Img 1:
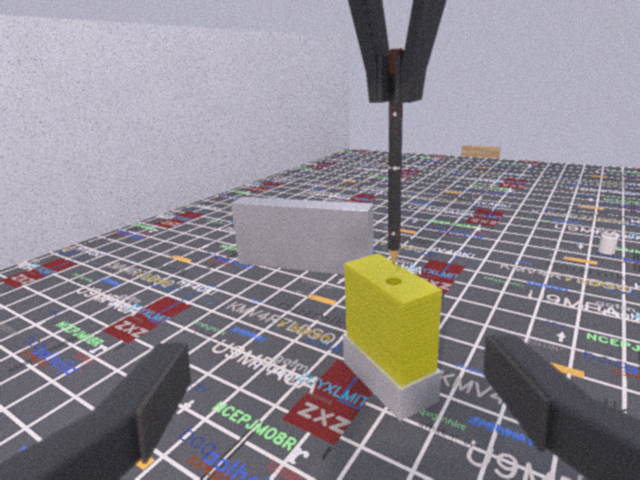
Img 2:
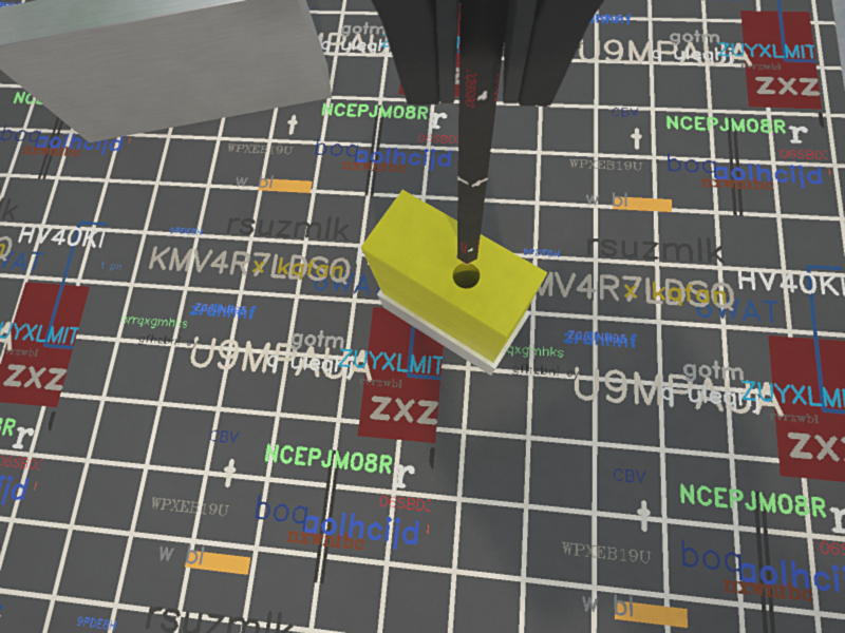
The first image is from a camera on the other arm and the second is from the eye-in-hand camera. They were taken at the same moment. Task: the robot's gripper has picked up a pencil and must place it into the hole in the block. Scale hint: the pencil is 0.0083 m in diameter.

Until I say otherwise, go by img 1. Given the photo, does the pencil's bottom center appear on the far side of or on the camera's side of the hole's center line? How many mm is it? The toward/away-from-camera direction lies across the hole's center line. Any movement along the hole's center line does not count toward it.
Far side, 0.1 mm
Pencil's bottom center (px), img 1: (393, 265)
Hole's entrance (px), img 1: (393, 281)
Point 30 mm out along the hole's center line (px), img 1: (394, 240)
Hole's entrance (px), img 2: (466, 275)
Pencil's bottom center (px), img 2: (466, 264)
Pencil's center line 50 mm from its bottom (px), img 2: (470, 201)
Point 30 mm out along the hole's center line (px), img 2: (468, 246)
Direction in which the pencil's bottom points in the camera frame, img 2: [0.06, 0.25, 0.97]
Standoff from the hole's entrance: 12.1 mm
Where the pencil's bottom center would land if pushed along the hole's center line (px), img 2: (465, 275)
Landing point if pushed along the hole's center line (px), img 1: (393, 281)

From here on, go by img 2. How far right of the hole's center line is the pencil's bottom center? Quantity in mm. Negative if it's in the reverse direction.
-0.1

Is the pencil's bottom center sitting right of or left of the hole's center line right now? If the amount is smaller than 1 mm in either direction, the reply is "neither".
neither
